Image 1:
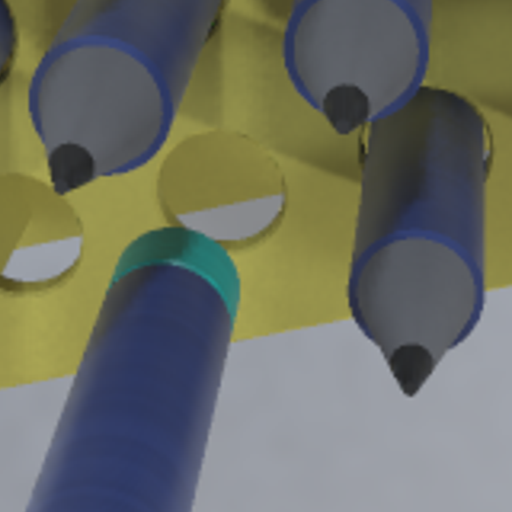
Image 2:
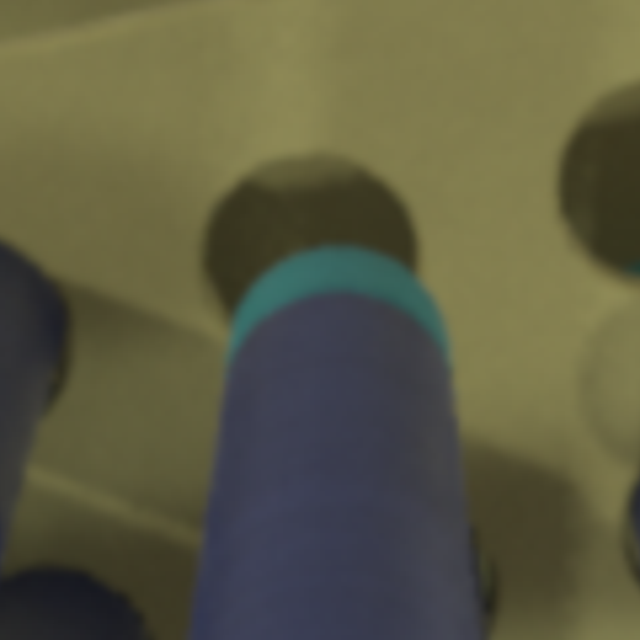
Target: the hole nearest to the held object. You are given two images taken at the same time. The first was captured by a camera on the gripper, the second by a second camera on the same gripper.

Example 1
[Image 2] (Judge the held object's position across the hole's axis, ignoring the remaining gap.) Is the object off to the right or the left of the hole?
It's off to the right.
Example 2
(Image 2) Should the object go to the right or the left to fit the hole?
It should go to the left.
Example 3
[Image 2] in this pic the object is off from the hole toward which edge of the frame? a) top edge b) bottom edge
a
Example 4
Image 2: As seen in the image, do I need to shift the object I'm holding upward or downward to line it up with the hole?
downward
